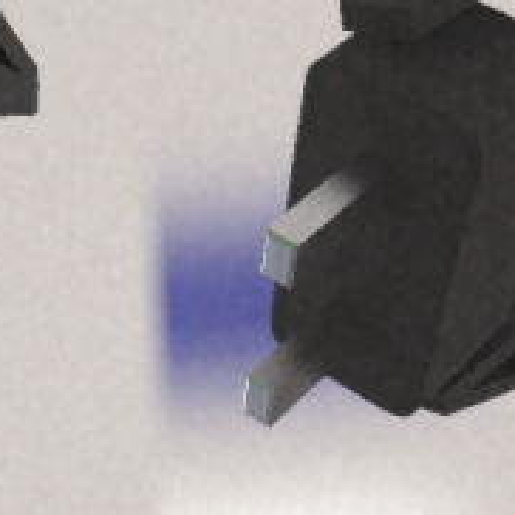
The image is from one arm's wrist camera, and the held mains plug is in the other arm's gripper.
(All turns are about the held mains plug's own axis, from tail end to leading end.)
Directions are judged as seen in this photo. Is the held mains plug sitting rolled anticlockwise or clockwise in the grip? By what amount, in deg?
17° clockwise
